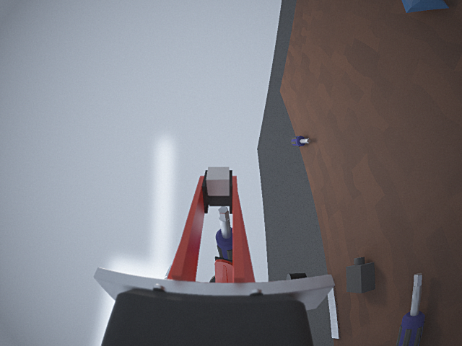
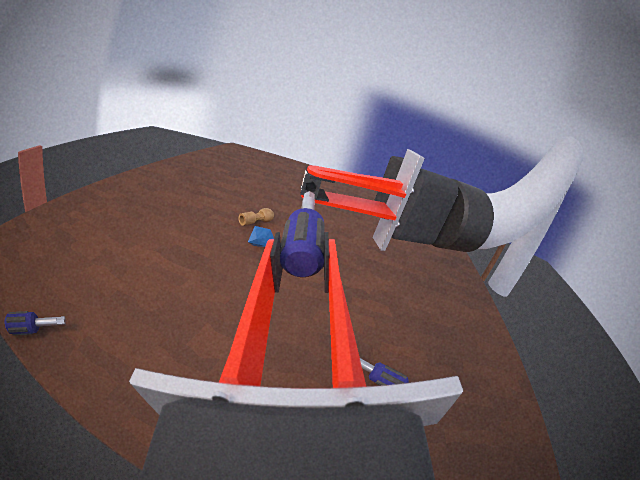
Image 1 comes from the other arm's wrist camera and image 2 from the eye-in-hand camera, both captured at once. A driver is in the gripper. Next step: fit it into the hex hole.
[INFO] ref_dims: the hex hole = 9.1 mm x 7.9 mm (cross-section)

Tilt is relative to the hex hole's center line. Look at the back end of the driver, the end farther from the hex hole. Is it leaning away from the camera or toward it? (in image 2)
Away
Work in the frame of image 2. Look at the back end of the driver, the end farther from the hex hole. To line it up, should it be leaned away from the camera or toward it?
Toward it
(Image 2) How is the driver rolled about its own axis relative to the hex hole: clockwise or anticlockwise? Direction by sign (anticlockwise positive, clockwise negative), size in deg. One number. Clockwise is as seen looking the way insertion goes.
11
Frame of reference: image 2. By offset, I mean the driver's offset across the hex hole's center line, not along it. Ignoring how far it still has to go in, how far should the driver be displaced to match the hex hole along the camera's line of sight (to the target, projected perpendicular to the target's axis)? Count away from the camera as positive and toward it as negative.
-2.1 mm
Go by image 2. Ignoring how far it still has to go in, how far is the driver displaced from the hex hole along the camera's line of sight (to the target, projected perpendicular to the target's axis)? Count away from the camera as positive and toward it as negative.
+2.1 mm
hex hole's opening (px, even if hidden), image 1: (219, 199)
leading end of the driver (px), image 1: (223, 209)
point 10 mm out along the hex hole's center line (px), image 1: (220, 208)
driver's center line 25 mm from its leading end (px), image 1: (225, 227)
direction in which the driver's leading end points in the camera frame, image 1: [-0.06, -0.76, -0.65]
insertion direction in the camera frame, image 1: [0.00, -0.77, -0.64]
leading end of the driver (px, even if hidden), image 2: (309, 196)
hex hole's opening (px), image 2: (310, 188)
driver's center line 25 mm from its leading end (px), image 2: (307, 212)
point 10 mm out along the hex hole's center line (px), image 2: (310, 192)
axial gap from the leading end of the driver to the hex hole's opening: 1.17 cm
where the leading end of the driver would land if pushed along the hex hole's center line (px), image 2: (309, 190)
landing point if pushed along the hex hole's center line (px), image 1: (222, 199)
